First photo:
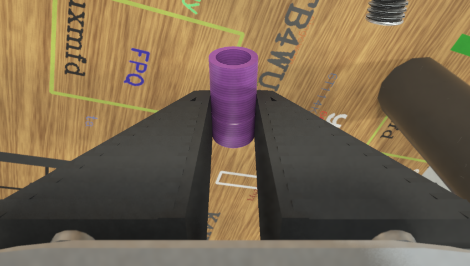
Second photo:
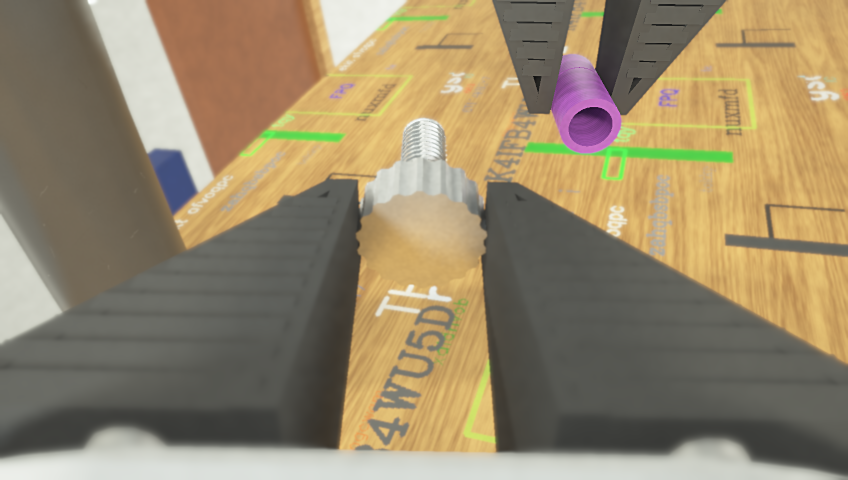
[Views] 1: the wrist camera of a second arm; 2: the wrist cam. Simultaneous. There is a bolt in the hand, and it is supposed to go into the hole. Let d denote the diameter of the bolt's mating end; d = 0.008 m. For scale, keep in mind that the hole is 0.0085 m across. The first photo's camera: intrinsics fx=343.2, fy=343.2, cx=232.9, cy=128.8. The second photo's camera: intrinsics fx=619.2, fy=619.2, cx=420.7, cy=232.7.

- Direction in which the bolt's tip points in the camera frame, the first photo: [0.00, 0.84, 0.54]
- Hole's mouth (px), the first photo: (233, 56)
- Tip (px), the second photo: (424, 135)
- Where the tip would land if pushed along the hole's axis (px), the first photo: (372, 61)
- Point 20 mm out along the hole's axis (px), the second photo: (615, 180)
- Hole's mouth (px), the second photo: (590, 126)
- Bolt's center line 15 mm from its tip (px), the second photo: (422, 186)
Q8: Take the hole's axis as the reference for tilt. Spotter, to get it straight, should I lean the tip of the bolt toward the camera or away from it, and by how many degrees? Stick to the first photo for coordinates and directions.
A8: Away from the camera, 5°
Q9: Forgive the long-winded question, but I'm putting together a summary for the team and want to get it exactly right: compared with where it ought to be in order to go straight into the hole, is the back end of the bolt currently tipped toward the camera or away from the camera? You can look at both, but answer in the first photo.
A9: Away
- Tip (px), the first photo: (383, 21)
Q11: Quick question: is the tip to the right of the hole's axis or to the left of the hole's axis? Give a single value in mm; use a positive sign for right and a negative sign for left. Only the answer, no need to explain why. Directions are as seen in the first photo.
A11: 32.2
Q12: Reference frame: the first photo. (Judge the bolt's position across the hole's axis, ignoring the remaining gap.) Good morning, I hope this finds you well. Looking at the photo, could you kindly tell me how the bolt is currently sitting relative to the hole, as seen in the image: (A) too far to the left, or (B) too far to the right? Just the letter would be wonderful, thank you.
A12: B
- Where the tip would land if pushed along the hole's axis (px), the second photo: (424, 112)
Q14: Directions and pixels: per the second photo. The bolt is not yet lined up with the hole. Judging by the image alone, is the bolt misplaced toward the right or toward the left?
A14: Toward the left
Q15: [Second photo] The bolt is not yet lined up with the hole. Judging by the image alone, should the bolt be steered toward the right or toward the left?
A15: Toward the right
